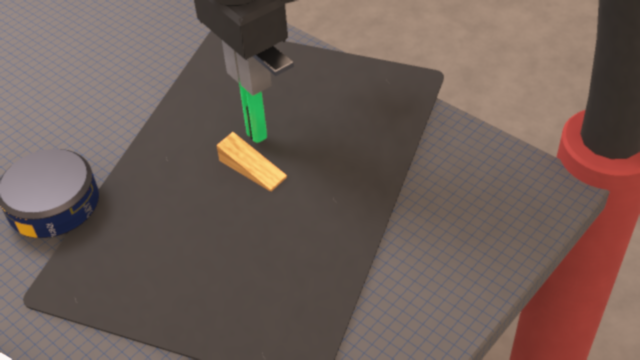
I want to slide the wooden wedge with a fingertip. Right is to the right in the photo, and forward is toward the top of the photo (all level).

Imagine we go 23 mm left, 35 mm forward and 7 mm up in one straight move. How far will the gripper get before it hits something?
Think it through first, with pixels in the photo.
Path of the gripper's tip: [257, 135] to [234, 107]
Height above the table: 10 mm to 17 mm
Nothing is in the way.
Answer: All the way
